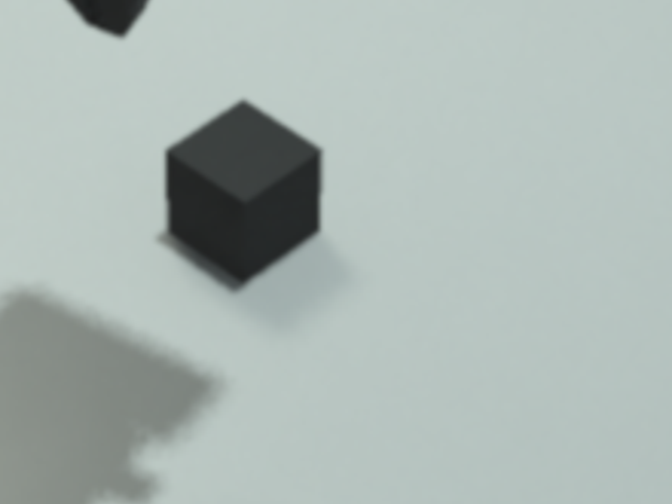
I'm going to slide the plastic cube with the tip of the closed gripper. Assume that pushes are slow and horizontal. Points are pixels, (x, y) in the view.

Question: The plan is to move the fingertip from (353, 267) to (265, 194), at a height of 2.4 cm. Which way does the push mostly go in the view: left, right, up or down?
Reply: left

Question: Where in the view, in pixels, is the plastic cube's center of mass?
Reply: (243, 191)

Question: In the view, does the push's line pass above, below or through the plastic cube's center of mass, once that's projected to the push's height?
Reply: Through it

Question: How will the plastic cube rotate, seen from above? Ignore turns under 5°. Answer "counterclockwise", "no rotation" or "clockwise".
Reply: no rotation
